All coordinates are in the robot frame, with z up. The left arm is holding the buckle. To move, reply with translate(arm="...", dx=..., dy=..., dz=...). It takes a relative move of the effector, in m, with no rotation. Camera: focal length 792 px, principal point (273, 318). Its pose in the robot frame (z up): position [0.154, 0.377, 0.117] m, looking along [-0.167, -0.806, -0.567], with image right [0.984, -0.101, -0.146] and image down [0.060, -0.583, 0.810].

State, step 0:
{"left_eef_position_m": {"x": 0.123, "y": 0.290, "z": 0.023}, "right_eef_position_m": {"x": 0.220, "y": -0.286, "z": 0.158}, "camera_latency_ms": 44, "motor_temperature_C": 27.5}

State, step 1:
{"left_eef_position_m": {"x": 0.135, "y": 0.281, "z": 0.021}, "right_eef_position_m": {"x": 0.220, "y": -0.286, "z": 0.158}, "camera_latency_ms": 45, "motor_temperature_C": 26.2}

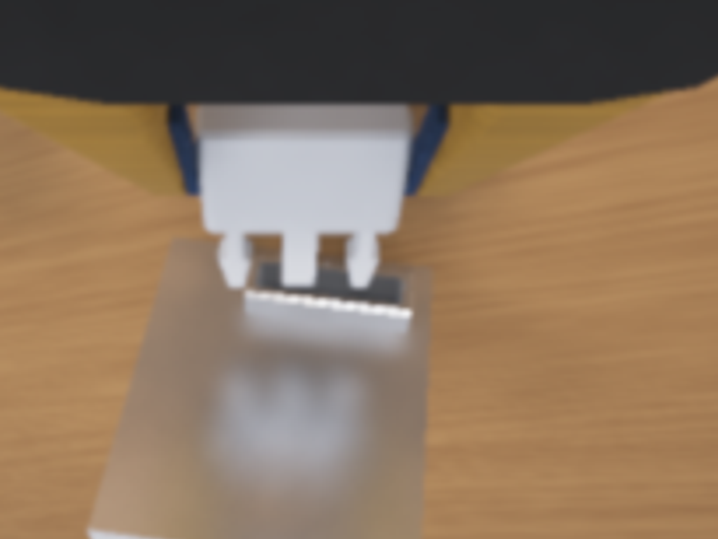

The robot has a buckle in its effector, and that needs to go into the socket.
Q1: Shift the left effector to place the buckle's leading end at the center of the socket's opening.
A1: translate(arm="left", dx=0.005, dy=-0.012, dz=-0.008)
